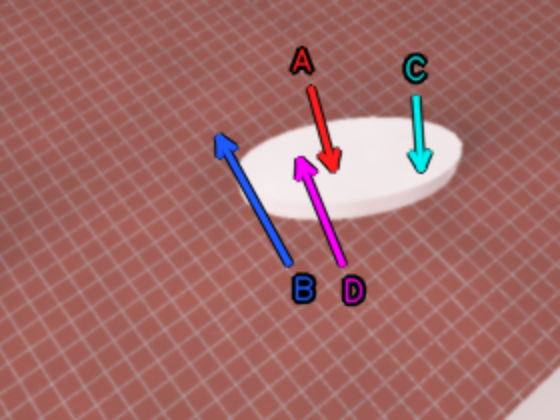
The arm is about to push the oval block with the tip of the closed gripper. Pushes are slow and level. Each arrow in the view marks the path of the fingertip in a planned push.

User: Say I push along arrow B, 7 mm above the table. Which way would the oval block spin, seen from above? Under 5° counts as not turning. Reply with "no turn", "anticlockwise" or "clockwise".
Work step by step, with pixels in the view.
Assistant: The push goes from (288, 263) to (219, 137).
In the view, it goes mostly up.
The center of mass is at (350, 167).
The push's line passes left of the center of mass.
Pushing up, left of the center of mass, turns it clockwise.
Answer: clockwise
